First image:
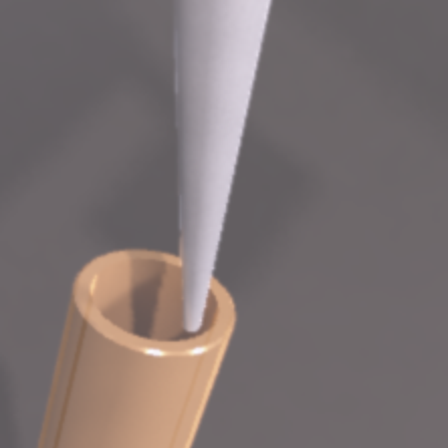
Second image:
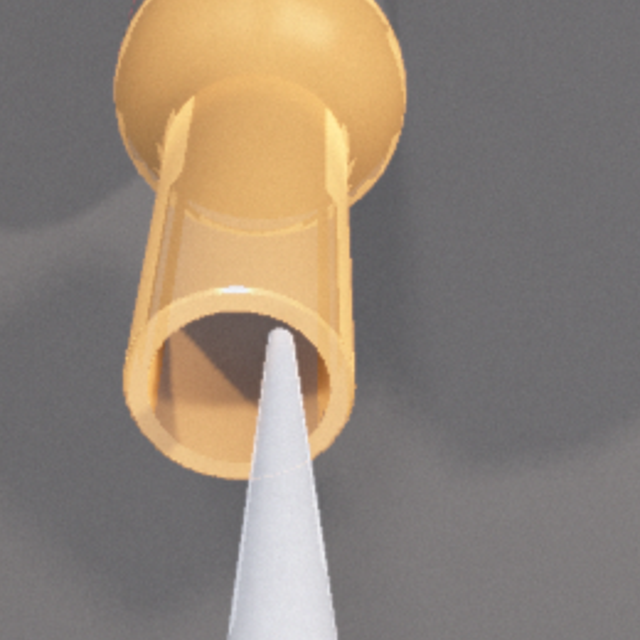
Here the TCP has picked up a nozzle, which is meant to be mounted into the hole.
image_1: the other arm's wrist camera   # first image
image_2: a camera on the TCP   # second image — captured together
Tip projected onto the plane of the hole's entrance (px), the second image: (280, 329)
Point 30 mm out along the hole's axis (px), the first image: (206, 118)
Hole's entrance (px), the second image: (238, 389)
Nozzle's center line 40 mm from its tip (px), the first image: (215, 57)
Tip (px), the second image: (280, 337)
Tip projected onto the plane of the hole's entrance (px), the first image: (188, 334)
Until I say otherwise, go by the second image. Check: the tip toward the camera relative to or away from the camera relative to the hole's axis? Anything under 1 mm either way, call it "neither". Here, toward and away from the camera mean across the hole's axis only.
Toward
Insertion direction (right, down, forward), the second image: [0.02, -0.56, 0.83]
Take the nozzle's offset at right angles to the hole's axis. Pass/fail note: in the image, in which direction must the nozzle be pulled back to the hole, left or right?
Left
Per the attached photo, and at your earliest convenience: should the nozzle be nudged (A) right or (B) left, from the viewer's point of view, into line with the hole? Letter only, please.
B
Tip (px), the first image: (191, 326)
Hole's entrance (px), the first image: (154, 298)
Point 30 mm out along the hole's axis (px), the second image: (224, 584)
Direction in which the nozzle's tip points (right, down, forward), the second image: [0.00, -0.70, 0.71]
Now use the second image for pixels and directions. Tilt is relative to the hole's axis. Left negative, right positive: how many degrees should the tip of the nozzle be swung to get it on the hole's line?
2°
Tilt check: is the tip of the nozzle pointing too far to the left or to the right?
left
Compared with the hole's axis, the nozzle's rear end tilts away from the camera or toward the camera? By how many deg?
Away, 10°
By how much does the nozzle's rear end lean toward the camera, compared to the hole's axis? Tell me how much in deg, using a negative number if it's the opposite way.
-10
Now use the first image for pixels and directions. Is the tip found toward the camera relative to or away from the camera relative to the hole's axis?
Toward
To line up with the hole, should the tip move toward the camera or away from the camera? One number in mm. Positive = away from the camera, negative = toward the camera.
5.8
